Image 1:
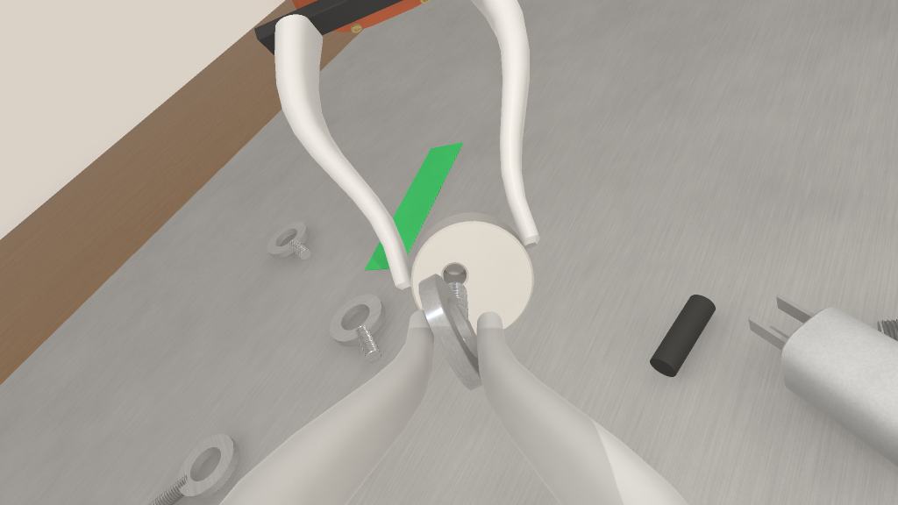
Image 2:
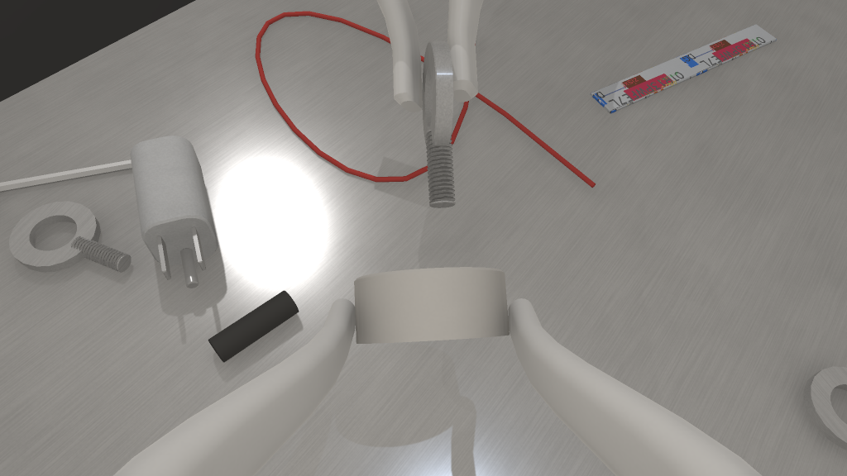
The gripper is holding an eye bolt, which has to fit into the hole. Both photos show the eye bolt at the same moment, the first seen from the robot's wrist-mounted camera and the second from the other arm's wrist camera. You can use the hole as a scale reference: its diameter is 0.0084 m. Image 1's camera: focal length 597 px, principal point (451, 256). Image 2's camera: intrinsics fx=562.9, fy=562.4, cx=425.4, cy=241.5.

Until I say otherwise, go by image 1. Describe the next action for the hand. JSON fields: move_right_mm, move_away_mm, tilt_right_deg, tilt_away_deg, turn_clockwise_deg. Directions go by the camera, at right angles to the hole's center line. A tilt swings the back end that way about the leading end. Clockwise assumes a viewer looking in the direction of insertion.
{"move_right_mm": 0.0, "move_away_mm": 0.0, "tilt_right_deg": 0, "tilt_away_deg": 0, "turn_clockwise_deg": 0}
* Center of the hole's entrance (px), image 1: (454, 275)
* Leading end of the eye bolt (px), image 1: (455, 292)
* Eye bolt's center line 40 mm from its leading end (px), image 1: (455, 340)
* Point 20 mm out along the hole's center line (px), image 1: (455, 292)
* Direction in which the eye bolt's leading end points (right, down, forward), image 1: [0.01, -0.25, 0.97]
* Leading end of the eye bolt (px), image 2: (442, 205)
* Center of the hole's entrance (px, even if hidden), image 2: (446, 273)
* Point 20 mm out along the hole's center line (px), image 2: (442, 205)
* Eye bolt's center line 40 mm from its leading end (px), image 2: (435, 77)
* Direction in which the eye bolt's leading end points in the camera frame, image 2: [0.05, 0.99, -0.15]
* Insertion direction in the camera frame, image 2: [0.06, 0.99, -0.15]
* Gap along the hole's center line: 20.1 mm
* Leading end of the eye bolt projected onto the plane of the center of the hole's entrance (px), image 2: (446, 273)
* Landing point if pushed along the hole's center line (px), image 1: (454, 275)

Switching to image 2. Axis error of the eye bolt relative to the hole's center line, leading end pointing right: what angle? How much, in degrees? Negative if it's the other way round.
-0.2
